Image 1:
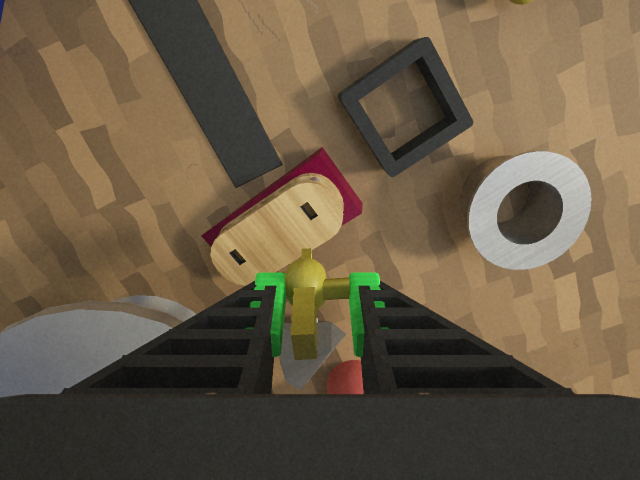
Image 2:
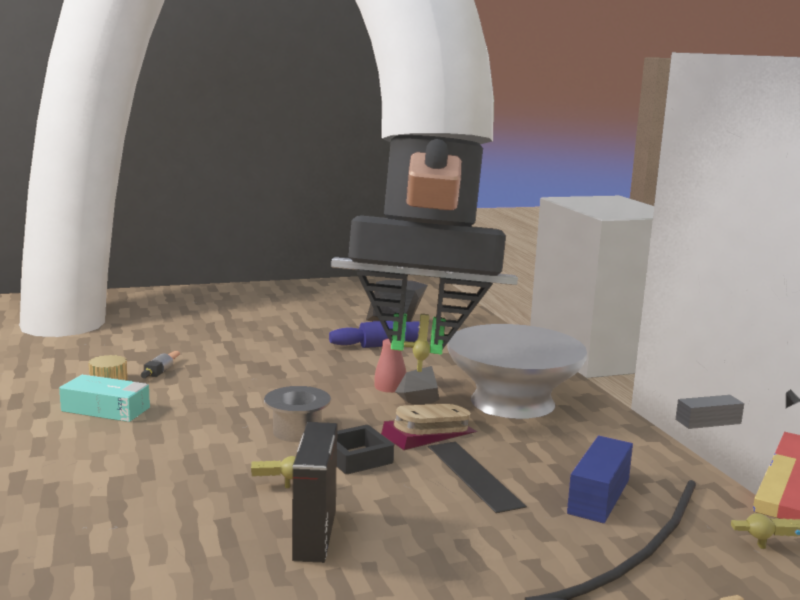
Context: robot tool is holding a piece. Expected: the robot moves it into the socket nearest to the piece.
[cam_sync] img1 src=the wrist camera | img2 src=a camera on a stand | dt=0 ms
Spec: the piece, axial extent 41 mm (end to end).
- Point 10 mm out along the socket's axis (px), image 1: (306, 221)
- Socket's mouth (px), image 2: (414, 412)
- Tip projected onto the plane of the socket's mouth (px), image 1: (314, 219)
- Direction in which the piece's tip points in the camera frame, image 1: [0.00, -0.50, 0.86]
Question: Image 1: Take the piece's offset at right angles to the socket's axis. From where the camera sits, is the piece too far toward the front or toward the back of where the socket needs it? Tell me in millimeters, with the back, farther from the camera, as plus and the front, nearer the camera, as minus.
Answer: +3.0 mm
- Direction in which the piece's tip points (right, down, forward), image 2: [-0.10, 0.99, 0.11]
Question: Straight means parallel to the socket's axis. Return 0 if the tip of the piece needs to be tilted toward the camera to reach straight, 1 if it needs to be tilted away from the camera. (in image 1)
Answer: 1
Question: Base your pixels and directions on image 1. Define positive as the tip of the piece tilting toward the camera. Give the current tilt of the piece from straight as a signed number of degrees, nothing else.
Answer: 4
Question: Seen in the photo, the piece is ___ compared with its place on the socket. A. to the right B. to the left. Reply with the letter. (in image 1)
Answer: A
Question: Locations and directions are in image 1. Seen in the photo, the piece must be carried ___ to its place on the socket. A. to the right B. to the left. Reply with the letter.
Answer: B
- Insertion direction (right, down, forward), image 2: [-0.17, 0.97, 0.19]
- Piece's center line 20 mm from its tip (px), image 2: (421, 343)
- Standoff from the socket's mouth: 30.2 mm
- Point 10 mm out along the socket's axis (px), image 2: (417, 399)
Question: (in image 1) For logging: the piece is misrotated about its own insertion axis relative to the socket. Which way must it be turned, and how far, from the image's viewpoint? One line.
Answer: counterclockwise 31 degrees
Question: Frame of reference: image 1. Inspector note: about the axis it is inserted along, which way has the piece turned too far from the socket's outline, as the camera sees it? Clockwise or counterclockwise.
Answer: clockwise
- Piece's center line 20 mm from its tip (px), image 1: (305, 293)
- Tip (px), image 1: (307, 256)
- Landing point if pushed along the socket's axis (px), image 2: (412, 410)
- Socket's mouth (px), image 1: (309, 211)
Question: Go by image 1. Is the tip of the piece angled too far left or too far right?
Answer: Too far left
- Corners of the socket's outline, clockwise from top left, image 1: (300, 206), (307, 202), (317, 215), (310, 220)
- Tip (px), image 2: (419, 371)
